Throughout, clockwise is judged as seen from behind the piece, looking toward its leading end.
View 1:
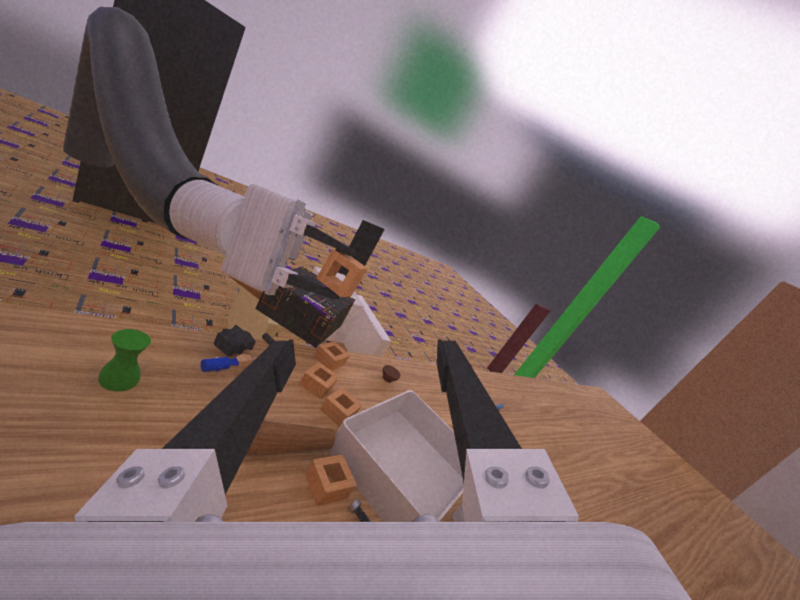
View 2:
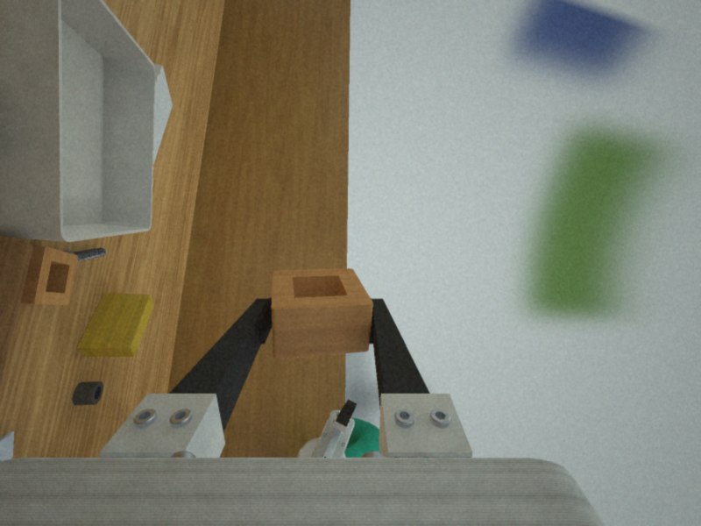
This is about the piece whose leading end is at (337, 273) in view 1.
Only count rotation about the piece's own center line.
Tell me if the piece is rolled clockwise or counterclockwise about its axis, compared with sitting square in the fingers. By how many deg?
Counterclockwise, 12°

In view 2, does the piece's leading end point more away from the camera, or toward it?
Away

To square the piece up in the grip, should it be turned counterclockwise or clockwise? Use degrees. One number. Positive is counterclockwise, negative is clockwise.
-12
